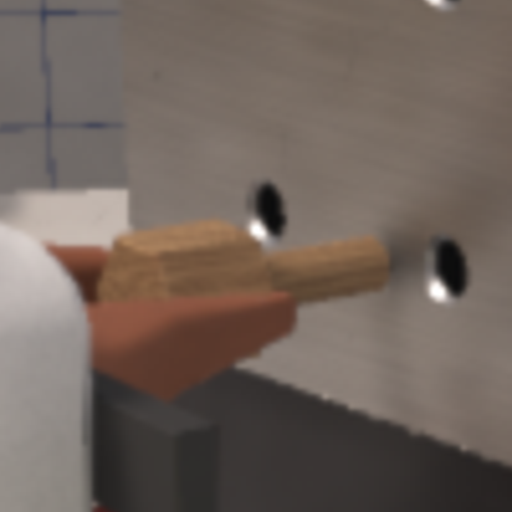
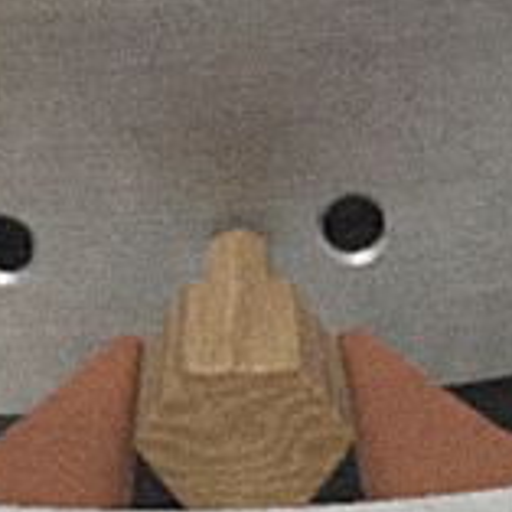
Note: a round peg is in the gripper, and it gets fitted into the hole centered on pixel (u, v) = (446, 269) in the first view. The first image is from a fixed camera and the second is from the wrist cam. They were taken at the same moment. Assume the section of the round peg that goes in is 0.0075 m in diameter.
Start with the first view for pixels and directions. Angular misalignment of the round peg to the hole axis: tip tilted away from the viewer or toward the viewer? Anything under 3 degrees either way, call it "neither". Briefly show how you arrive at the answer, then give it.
If it were straight, the round peg would be seen about 55° from end-on
It's seen about 55° from end-on
Its back end leans 55 - 55 = 0°
Answer: neither

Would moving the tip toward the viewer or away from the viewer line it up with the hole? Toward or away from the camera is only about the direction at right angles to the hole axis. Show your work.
The first view: tip at (378, 262), hole at (446, 269)
The second view: tip at (239, 255), hole at (354, 228)
Let g be the gap along the axis, d the offset away from the first view's camera, and s the offset downward in the first view
s ≈ -2.4 mm
In the first view it looks 8.9 mm out along the axis: 0.81 g + 0.59 d = 8.9
In the second view it looks -13.6 mm across the axis (right is positive): -1.0 d + 0.09 s = -13.6
Solving: g = 1.2 mm, d = 13.4 mm
Answer: toward
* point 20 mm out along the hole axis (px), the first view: (324, 290)
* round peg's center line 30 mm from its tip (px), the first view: (192, 295)
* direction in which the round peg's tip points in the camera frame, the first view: [0.74, -0.28, 0.61]
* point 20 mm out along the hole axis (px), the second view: (378, 305)
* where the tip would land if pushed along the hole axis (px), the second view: (238, 251)
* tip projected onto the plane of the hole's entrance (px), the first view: (385, 261)
